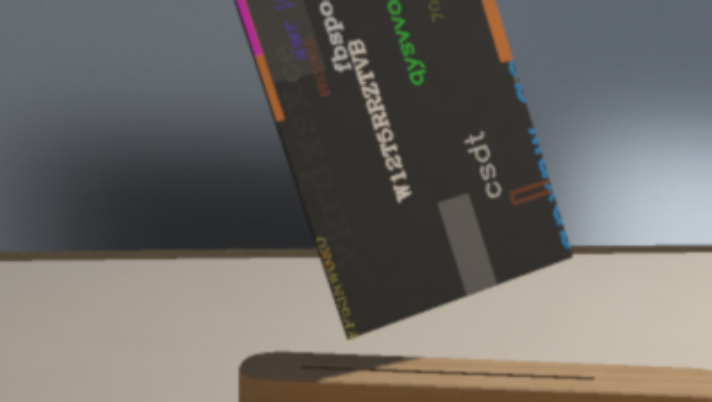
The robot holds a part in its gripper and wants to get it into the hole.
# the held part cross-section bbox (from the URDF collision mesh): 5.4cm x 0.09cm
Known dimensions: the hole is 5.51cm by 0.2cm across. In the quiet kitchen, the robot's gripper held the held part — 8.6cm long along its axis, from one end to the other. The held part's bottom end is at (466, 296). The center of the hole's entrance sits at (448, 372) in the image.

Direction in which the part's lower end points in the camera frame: [0.29, 0.94, 0.17]
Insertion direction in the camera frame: [-0.06, 0.95, 0.30]
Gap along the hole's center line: 13.5 mm
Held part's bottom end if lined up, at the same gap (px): (451, 302)
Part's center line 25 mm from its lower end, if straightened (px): (470, 164)
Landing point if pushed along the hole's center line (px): (463, 365)
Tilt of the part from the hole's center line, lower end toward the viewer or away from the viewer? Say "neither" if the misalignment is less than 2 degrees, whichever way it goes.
Toward
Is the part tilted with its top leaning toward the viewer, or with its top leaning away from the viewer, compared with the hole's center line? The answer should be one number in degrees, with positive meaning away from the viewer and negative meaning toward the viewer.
8.5
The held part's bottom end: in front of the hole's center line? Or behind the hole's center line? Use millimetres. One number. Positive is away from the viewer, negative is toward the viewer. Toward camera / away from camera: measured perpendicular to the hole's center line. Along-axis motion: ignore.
5.6
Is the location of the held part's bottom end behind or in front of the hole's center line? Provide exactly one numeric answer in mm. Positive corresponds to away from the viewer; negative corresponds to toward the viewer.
5.6
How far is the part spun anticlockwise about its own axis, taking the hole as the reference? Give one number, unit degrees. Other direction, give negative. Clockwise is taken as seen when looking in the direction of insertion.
37.1
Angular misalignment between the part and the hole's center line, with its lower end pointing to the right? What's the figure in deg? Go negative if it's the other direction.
19.6
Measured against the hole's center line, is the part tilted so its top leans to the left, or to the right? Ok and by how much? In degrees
19.6 degrees left
